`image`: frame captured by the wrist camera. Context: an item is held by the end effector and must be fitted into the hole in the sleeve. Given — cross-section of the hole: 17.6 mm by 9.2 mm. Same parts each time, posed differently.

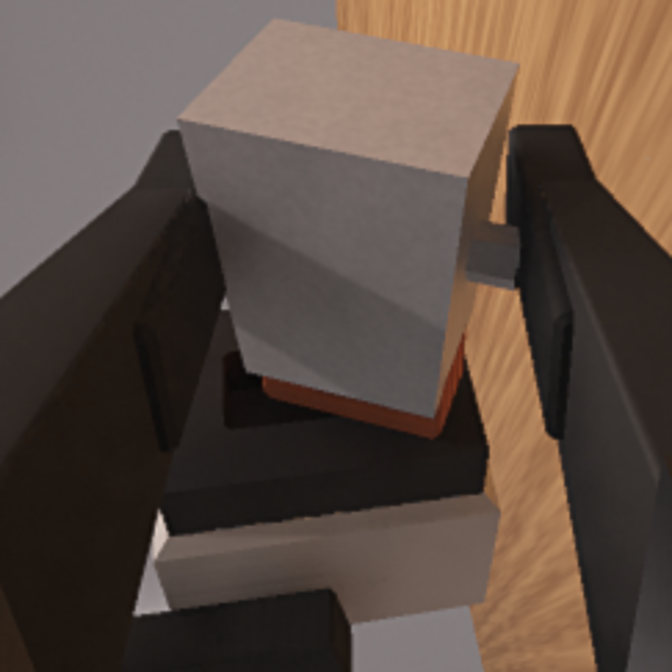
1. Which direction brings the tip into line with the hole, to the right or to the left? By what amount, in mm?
4 mm left
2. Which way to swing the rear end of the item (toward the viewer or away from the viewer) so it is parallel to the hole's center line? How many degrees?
3 degrees toward
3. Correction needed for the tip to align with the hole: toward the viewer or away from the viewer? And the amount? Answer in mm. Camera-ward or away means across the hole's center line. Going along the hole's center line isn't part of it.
2 mm away

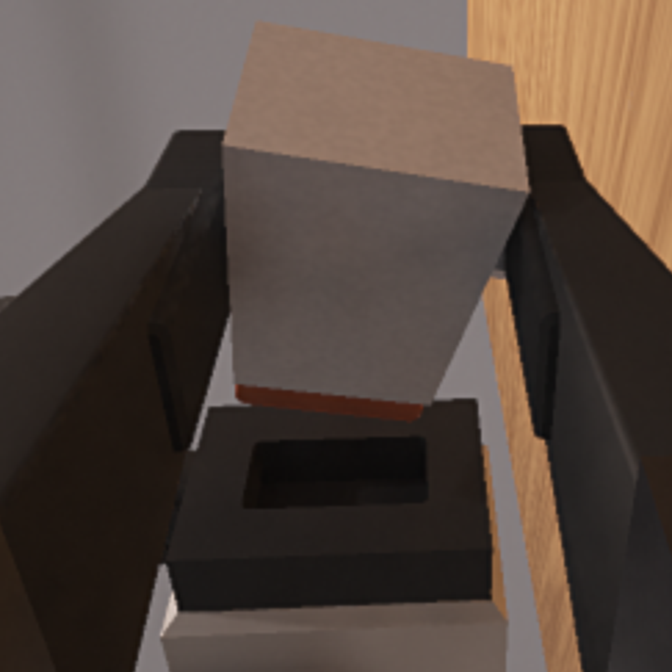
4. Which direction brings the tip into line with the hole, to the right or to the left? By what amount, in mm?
0 mm
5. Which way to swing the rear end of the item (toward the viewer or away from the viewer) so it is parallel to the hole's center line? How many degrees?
14 degrees away
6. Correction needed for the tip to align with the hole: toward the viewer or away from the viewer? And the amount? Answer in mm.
2 mm toward

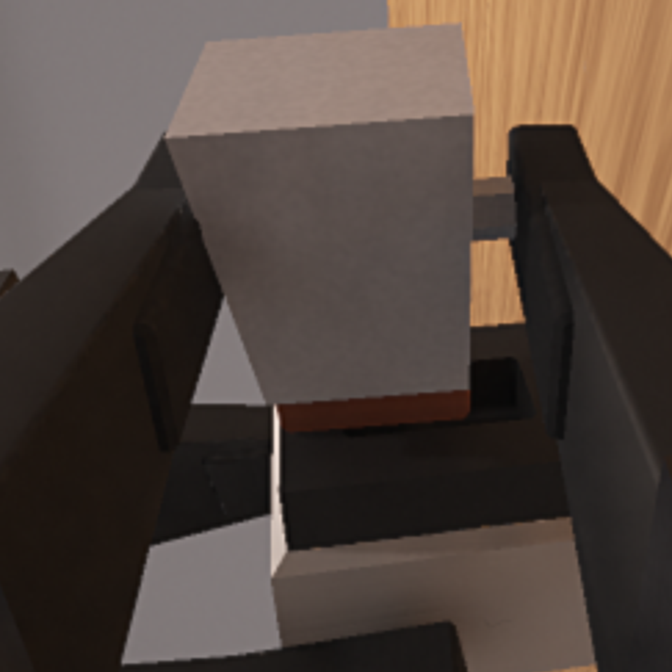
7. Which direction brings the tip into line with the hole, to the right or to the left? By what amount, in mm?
5 mm right
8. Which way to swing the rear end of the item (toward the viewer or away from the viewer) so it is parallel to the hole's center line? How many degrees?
5 degrees away
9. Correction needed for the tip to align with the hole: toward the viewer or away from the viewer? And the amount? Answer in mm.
1 mm away

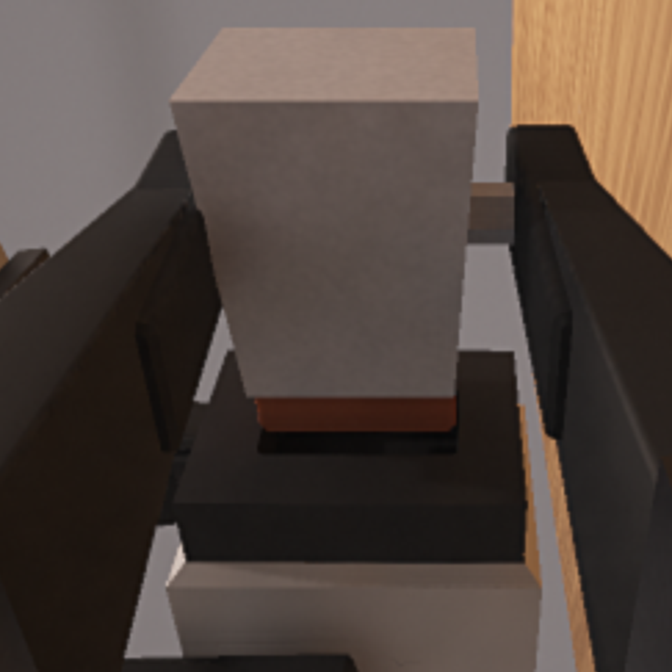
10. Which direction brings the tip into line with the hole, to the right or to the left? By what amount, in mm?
0 mm
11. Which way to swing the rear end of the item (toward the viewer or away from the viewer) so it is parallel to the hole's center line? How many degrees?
0 degrees
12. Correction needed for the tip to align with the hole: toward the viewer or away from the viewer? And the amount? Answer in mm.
0 mm

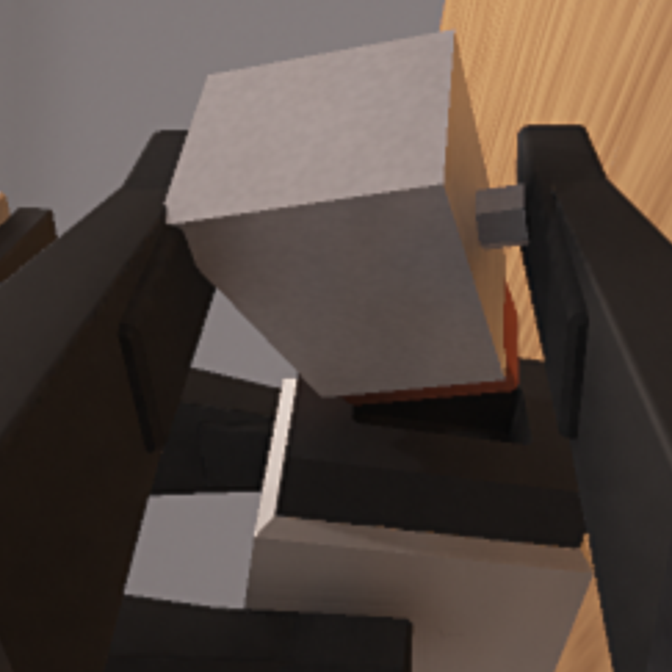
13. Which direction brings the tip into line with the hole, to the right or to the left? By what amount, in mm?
2 mm right
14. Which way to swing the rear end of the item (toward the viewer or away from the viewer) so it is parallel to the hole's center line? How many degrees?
27 degrees away
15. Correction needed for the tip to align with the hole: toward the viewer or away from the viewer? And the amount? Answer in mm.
0 mm

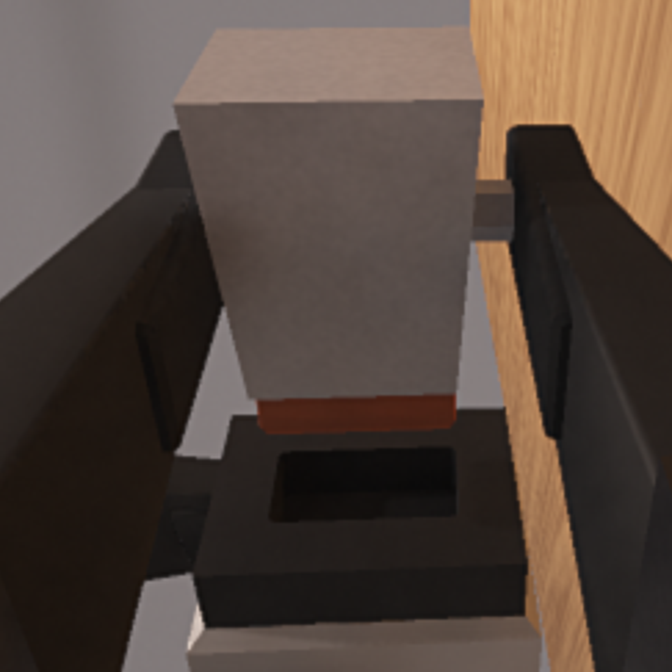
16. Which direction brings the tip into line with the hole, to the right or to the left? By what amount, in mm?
0 mm
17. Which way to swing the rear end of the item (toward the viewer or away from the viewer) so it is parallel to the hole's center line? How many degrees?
0 degrees
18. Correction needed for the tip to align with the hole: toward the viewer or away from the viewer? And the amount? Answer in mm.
0 mm

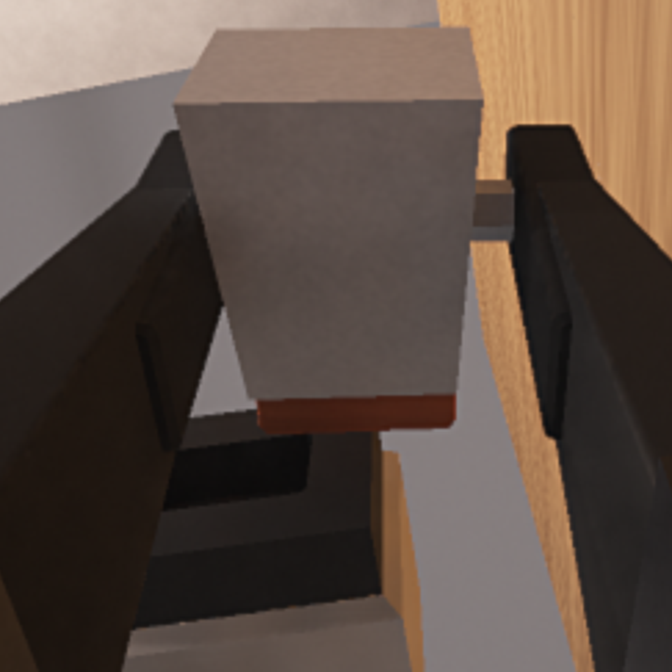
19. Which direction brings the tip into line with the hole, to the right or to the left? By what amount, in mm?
14 mm left
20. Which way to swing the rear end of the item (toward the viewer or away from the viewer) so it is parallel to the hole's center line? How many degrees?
10 degrees away

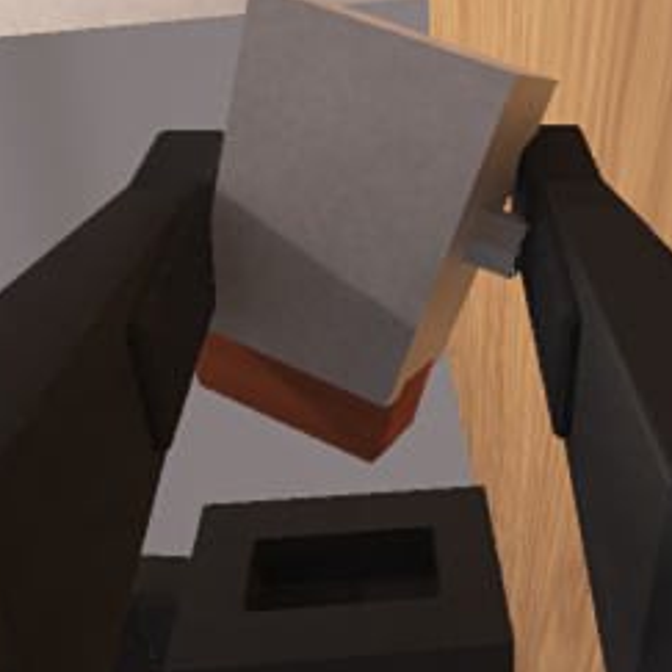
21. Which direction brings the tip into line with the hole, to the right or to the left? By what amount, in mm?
2 mm right
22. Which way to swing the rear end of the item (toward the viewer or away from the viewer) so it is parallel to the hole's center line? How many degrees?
6 degrees toward
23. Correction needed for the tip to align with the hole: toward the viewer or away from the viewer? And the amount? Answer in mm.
0 mm
